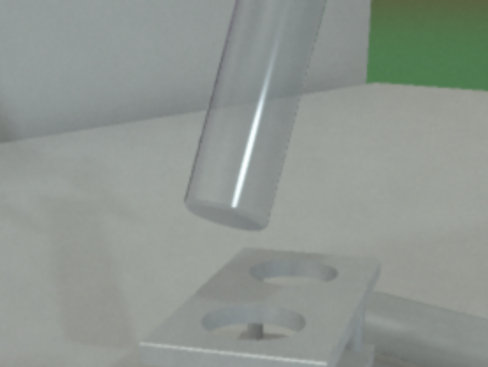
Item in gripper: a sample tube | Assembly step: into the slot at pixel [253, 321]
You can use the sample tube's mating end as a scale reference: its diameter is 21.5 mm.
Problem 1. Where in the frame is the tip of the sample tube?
(224, 218)
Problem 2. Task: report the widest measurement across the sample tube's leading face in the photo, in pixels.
79
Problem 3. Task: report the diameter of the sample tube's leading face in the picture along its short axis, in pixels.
15
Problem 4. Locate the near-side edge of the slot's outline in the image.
(254, 340)
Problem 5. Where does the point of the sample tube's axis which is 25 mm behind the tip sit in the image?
(250, 119)
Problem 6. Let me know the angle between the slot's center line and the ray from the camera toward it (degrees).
70
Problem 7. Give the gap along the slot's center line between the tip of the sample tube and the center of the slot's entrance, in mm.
20.6
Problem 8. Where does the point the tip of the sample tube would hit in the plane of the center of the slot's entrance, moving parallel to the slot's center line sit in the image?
(225, 298)
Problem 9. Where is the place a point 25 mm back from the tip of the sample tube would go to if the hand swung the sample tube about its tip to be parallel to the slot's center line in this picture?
(223, 110)
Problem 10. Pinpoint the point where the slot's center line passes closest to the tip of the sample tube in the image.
(253, 235)
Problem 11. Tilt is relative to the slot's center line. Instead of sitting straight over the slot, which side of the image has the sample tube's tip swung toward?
Left
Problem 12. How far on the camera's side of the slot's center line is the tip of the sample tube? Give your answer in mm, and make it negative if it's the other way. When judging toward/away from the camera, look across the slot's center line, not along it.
-17.0
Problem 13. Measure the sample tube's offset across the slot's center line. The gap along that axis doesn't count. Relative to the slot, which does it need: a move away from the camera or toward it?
toward
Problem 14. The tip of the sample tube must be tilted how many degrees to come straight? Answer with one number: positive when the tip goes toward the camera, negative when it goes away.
-25°
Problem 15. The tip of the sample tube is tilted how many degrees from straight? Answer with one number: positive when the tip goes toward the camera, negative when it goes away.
+25°
